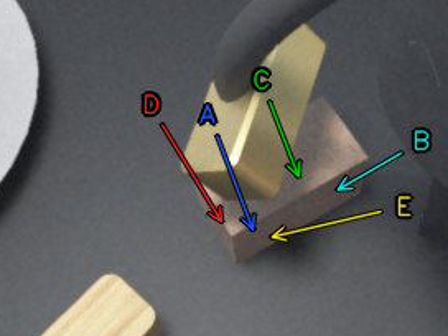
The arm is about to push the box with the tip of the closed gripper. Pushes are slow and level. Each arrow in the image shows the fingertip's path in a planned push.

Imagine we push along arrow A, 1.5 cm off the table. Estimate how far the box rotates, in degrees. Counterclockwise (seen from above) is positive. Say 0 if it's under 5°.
54

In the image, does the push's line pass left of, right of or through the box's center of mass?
Left of it

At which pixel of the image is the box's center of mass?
(279, 181)

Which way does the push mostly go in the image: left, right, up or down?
down

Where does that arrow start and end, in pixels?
From (216, 135) to (252, 229)
